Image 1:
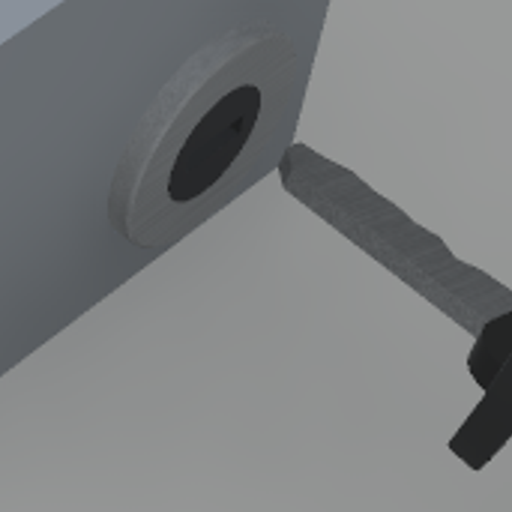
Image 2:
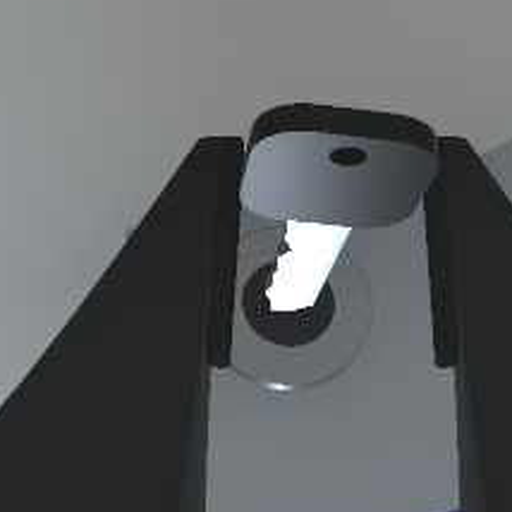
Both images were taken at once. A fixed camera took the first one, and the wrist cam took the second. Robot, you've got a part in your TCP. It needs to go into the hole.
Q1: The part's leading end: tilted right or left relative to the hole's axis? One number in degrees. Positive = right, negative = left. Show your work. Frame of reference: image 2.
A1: Leading end at [280, 302]
30 mm back along its center line: [320, 209]
If it were straight, that would be at [309, 210]
The difference has a component of 9.7 px right
At about 8.54 px/mm, that's 9.7 / 8.54 = 1.1 mm
Its rear end leans asin(1.1 / 30) = 2° that way, so its leading end points left
Answer: -2

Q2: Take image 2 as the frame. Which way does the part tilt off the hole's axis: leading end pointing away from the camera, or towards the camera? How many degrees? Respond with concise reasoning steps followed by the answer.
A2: Leading end at [280, 302]
30 mm back along its center line: [320, 209]
If it were straight, that would be at [309, 210]
The difference has a component of 5.1 px away from the camera
At about 7.55 px/mm, that's 5.1 / 7.55 = 0.7 mm
Its rear end leans asin(0.7 / 30) = 1° that way, so its leading end points towards the camera
Answer: Towards, 1°

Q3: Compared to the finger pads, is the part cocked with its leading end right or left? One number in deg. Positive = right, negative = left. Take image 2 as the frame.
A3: -12

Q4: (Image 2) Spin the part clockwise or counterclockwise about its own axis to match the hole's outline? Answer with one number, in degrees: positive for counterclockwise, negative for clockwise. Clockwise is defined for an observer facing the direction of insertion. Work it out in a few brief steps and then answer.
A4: Across its leading end, its midline runs from [272, 302] to [289, 303]
Matched to the hole, that would run from [272, 304] to [288, 301]
So it's rolled about 19° clockwise
Answer: +19

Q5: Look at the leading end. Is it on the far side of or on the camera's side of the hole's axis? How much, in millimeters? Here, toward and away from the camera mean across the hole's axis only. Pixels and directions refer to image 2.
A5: Camera's side, 3.4 mm

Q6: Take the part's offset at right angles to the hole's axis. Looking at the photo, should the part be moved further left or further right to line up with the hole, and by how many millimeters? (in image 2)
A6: Further right, 1.1 mm

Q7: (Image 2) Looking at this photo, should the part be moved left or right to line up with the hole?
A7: It should be moved right.
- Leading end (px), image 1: [289, 153]
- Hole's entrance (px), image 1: [214, 143]
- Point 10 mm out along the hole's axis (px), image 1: [288, 197]
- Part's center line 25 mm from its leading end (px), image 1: [474, 296]
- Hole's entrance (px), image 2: [288, 302]
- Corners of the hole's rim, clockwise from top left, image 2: [258, 300], [312, 287], [318, 304], [263, 317]
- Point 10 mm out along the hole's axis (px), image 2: [297, 277]
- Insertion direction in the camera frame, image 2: [-0.16, 0.54, 0.83]
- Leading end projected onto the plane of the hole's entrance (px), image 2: [275, 319]
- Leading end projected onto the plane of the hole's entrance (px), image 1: [235, 115]

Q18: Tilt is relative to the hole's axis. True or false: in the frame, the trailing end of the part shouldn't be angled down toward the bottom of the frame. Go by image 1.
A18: True
